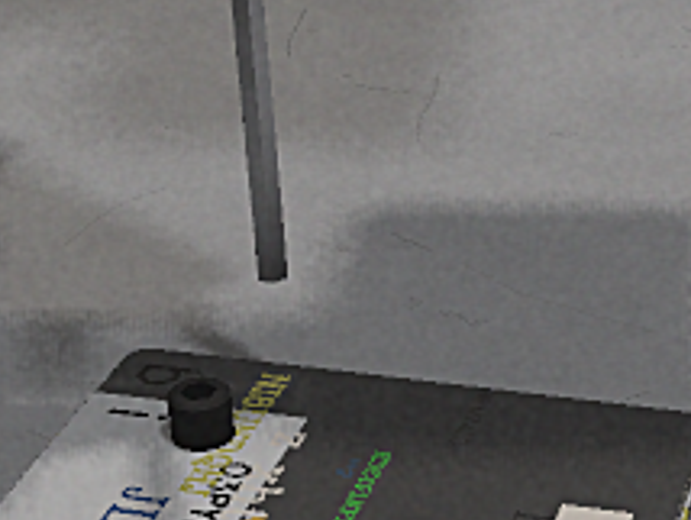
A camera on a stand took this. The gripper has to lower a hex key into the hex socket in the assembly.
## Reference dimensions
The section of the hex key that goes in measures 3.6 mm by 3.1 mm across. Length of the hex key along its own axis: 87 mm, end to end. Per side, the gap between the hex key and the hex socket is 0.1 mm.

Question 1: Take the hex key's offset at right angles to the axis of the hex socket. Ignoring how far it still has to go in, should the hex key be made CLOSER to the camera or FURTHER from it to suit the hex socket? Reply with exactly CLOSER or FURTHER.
CLOSER

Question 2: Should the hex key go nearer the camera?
Yes

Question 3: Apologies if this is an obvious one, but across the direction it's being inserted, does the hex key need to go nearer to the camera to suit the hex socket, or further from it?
nearer

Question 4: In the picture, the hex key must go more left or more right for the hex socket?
More left
